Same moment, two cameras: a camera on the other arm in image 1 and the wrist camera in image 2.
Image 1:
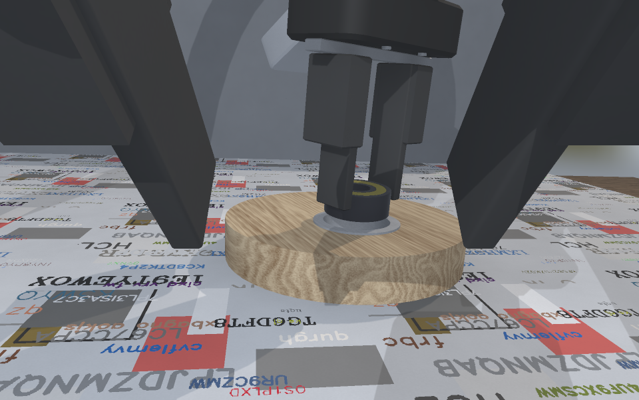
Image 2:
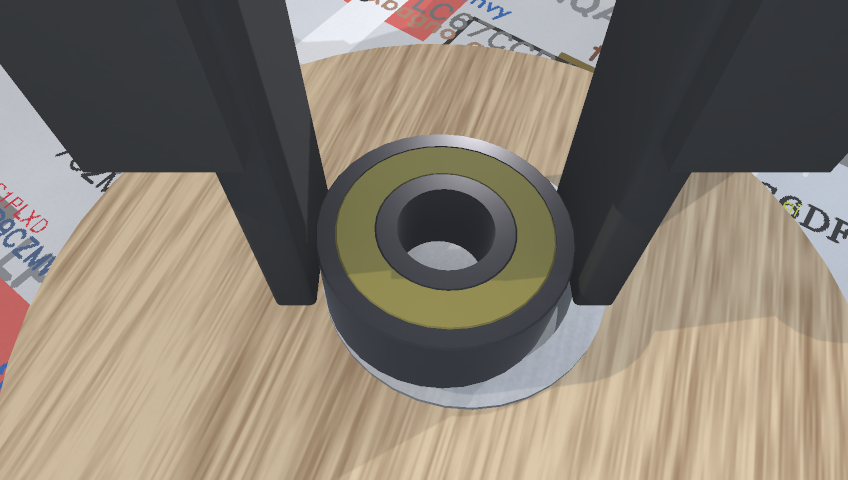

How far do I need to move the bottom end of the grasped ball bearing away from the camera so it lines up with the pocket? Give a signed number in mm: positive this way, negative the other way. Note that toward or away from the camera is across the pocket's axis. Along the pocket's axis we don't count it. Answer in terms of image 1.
-6.9
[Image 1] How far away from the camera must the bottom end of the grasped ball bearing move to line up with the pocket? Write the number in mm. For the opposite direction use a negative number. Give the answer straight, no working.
-6.9
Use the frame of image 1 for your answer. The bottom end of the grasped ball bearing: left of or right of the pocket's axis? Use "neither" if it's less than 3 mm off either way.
neither
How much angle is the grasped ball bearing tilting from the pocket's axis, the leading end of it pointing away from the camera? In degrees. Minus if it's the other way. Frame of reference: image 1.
4
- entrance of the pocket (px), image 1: (356, 220)
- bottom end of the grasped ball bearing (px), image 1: (356, 211)
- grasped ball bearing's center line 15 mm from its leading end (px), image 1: (358, 188)
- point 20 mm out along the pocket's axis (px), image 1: (358, 189)
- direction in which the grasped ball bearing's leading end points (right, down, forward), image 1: [-0.06, 0.96, 0.29]
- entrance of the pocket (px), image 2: (464, 264)
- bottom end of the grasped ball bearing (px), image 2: (439, 277)
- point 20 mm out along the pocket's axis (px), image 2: (472, 207)
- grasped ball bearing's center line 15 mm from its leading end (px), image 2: (445, 230)
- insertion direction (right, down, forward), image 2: [0.00, 0.50, 0.87]
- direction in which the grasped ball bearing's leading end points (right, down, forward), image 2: [-0.04, 0.56, 0.83]
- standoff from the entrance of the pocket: 4.2 mm
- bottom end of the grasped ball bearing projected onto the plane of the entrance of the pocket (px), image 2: (439, 287)
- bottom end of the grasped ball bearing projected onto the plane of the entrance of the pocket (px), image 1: (355, 217)
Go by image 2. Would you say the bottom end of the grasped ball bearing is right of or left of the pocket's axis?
left
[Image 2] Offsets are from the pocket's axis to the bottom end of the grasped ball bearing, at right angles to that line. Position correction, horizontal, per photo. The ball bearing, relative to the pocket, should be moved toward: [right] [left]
Right
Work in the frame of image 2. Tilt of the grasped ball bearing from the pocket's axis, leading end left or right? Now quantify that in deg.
left, 2 deg
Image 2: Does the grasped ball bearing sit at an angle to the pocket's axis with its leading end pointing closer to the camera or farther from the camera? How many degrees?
closer, 4 deg
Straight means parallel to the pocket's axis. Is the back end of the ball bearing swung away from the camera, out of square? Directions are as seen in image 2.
Yes
